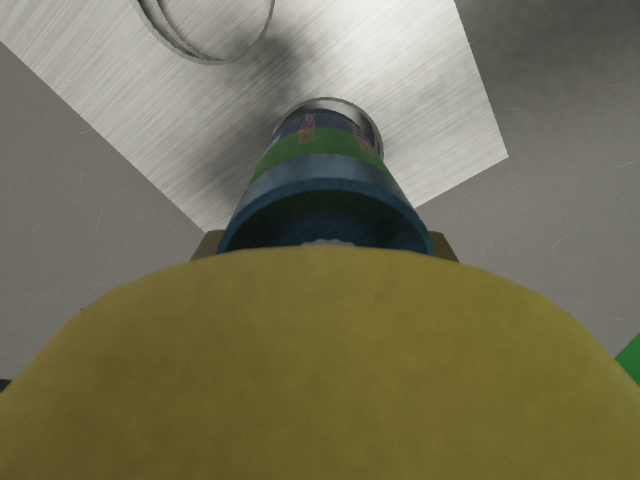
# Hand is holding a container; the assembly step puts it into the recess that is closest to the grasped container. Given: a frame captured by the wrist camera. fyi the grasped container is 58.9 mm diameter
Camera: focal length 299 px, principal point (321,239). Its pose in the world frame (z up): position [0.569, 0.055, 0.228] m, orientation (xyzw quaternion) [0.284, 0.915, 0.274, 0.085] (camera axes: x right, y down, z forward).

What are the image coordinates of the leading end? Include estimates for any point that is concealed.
(319,164)
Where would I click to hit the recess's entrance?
(325,160)
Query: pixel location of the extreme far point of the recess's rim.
(326,208)
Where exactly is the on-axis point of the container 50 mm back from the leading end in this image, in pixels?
(321,200)
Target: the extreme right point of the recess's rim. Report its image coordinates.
(380,159)
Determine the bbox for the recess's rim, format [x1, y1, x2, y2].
[271, 101, 380, 208]
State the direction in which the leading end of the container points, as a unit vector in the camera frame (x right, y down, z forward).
[-0.03, -0.52, 0.85]
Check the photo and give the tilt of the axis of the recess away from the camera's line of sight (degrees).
19°
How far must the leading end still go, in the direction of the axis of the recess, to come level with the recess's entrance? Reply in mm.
17.0 mm
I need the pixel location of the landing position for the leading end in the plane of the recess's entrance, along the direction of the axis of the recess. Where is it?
(319,154)
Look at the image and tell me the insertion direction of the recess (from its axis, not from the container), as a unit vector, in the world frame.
[0.00, 0.00, -1.00]
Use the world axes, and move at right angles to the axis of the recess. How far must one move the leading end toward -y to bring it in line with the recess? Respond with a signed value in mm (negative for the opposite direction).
-5.1
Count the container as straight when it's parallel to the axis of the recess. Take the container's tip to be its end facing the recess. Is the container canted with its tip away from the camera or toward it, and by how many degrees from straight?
Tip away from the camera, 2°
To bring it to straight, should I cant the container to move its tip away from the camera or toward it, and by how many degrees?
Tip toward the camera, 2°
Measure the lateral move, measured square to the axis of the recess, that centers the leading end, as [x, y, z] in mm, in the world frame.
[-1.3, 5.1, 0.0]
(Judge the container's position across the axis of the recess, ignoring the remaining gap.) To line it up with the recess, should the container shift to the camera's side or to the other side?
the other side
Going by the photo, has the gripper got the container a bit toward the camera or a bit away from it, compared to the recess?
A bit toward the camera, 3.4 mm.
